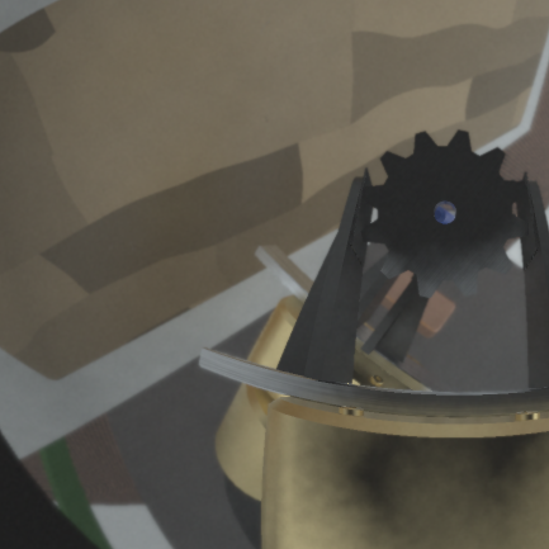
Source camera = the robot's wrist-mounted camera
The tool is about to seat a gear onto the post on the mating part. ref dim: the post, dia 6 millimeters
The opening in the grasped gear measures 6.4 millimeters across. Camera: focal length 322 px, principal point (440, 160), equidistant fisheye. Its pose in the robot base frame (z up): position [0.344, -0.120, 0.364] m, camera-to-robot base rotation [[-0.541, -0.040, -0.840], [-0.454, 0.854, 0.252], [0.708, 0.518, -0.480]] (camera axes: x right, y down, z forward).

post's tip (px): (436, 214)
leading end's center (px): (444, 214)
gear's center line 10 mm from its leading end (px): (444, 212)
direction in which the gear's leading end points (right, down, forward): [0.01, 0.22, 0.97]

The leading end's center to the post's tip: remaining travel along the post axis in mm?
Unclear from nearly end-on: roughly 0 to 9 mm. A look from the side would help.
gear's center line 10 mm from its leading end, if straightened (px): (440, 212)
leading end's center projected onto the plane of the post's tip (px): (446, 215)

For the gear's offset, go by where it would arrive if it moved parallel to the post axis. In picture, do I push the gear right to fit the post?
No

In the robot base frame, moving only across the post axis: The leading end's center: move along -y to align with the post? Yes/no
no

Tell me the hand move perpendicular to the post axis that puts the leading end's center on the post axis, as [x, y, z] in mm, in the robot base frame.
[1.3, 1.5, -2.5]

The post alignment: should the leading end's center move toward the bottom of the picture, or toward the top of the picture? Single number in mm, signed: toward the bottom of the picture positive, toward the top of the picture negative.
-0.2

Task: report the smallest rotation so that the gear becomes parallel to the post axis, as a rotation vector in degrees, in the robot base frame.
[1, 5, 4]

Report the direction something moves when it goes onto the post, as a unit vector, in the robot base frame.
[-0.89, 0.38, -0.25]
